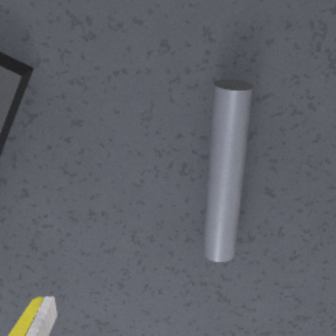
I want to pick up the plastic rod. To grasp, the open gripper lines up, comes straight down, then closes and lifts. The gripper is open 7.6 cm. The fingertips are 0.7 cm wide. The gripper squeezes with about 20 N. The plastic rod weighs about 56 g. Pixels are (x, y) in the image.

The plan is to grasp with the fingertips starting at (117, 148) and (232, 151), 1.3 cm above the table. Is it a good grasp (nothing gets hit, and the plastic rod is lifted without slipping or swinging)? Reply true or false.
false
